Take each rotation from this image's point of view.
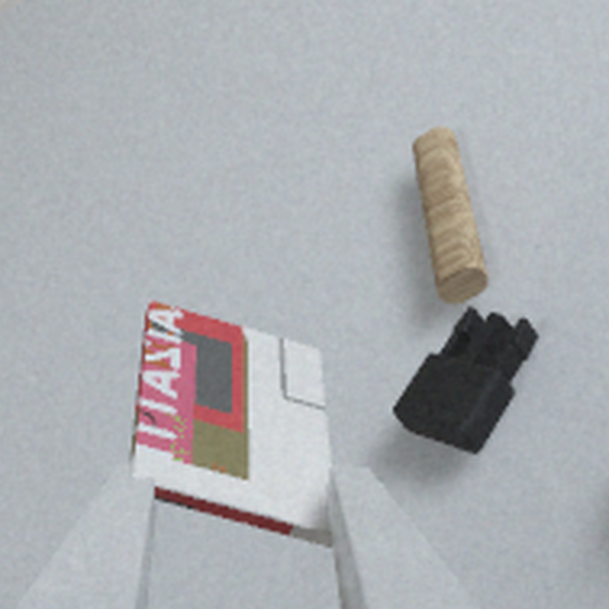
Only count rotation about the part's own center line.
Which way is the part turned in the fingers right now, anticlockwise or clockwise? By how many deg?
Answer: clockwise, 18°
